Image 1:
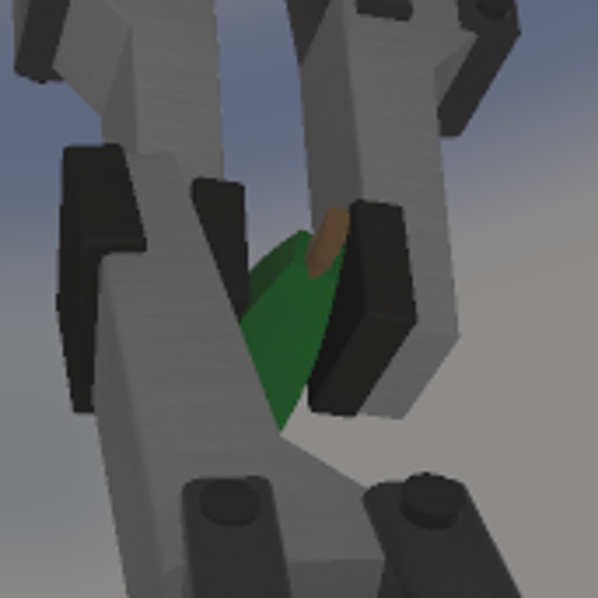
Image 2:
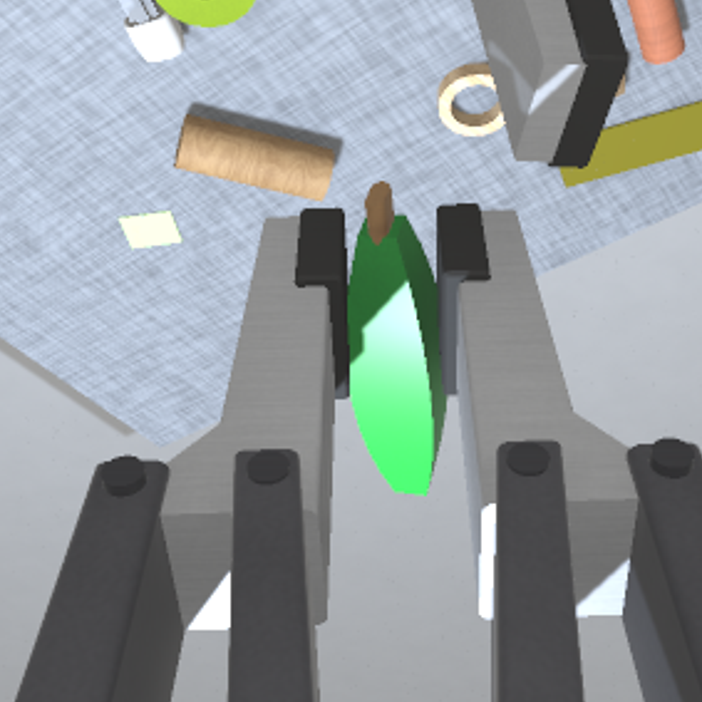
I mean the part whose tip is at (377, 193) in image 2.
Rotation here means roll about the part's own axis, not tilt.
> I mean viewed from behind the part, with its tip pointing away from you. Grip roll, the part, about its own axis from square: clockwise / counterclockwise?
counterclockwise
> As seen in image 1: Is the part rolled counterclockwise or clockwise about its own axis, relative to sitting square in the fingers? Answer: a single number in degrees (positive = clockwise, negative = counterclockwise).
15
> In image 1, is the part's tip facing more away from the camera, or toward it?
toward
